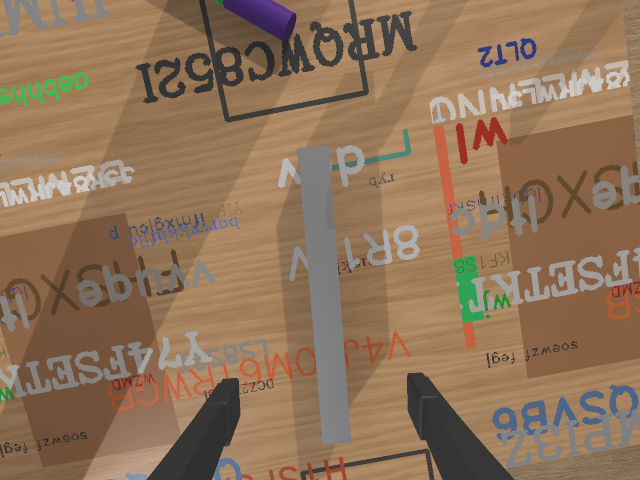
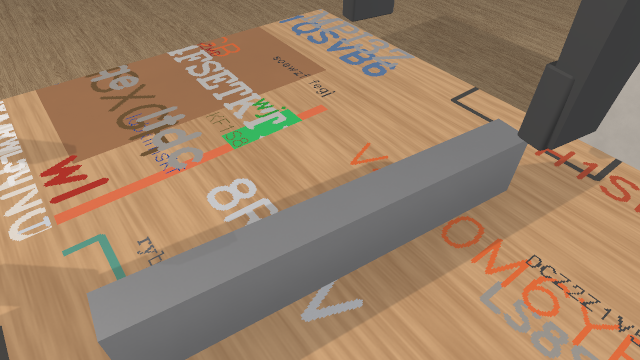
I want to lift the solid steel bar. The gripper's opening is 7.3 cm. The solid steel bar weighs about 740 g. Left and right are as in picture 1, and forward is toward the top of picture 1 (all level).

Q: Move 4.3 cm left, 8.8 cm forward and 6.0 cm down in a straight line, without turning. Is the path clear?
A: No.
